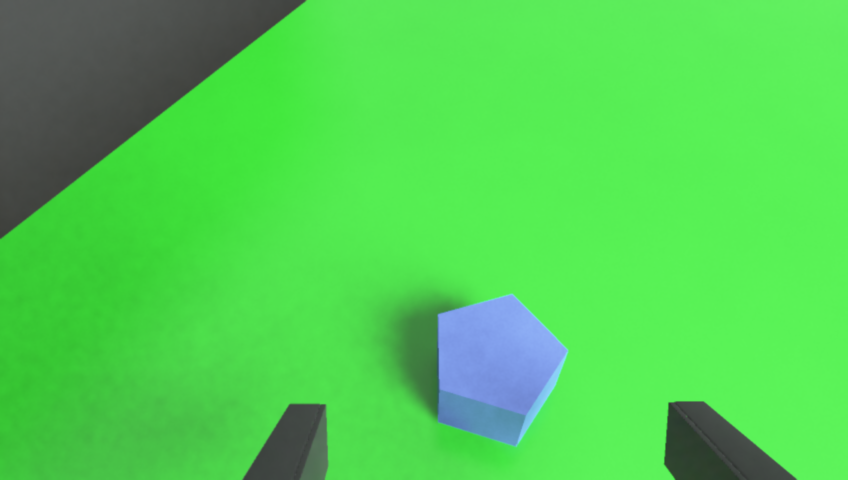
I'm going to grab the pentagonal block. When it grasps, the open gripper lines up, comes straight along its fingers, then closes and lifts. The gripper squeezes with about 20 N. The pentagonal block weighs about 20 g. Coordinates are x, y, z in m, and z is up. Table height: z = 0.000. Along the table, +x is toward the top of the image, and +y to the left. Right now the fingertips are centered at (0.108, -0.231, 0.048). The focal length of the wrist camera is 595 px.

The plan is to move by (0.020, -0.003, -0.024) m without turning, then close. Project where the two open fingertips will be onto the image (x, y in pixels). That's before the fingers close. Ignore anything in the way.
(359, 395) and (629, 393)

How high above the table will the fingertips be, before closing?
0.024 m

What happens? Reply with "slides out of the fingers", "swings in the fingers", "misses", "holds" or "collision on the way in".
slides out of the fingers

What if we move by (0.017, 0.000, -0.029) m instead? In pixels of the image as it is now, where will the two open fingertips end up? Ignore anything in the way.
(347, 415) and (615, 414)

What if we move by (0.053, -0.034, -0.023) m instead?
(468, 291) and (707, 290)

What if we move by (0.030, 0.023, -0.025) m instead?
(266, 363) and (524, 361)
